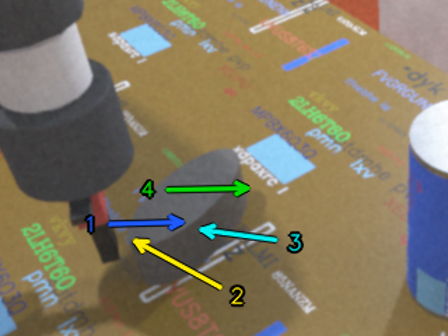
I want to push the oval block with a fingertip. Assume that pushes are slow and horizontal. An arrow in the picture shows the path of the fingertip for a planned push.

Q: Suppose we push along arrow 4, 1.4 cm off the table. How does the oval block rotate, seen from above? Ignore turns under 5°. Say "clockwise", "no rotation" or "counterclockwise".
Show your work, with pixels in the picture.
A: The push goes from [167, 189] to [247, 188].
In the picture, it goes mostly right.
The center of mass is at [191, 214]. Projected to the push's height, it's at [193, 219].
The push's line passes above the center of mass.
Pushing right, above the center of mass, turns it clockwise.
Answer: clockwise
